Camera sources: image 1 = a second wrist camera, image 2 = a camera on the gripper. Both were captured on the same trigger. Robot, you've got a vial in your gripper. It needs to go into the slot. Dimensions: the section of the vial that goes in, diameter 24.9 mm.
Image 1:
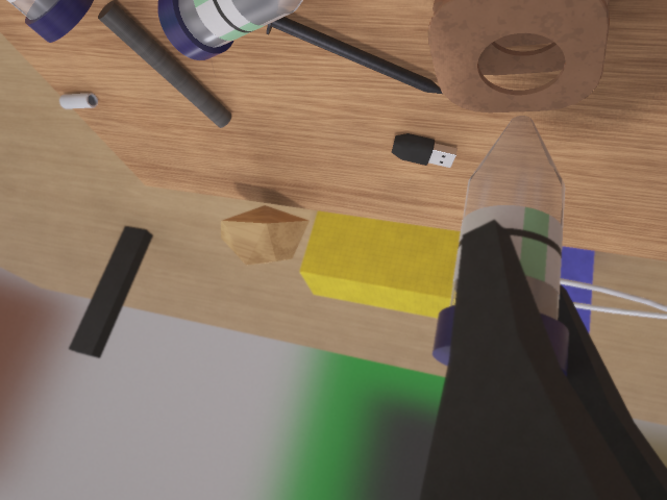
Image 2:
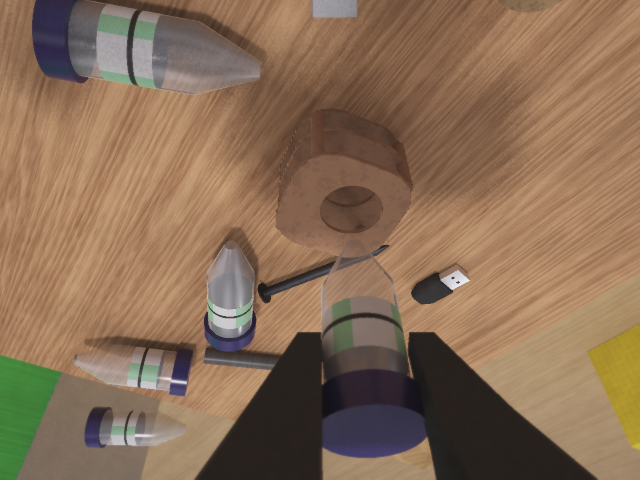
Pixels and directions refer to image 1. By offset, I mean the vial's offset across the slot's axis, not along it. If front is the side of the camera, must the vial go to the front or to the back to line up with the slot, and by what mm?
To the back, 2.1 mm.

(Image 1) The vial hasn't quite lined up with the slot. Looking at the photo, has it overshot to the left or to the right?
It has overshot to the right.

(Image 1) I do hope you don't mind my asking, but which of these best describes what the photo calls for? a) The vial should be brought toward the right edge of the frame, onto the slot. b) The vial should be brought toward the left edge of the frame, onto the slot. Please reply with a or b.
b

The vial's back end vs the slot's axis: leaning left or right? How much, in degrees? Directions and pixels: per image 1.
1 deg right

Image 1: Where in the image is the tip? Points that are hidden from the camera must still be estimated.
[521, 122]

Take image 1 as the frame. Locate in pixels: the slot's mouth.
[519, 66]

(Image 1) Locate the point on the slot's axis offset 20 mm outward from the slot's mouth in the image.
[512, 117]

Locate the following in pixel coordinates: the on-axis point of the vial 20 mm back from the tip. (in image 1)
[515, 181]

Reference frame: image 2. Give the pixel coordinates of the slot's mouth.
[351, 210]

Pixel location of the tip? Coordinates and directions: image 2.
[353, 245]

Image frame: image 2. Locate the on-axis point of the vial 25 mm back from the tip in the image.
[358, 297]

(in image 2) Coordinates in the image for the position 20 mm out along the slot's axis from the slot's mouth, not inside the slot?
[354, 245]

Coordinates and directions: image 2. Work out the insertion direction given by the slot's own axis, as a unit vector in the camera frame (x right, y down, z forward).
[-0.01, -0.70, 0.72]

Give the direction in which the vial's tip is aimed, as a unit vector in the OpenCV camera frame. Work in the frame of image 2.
[-0.01, -0.68, 0.73]

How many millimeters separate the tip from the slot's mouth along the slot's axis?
23.5 mm

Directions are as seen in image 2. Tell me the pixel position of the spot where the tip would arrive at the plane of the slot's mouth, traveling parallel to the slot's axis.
[350, 204]

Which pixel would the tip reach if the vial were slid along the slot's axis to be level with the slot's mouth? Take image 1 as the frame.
[530, 61]
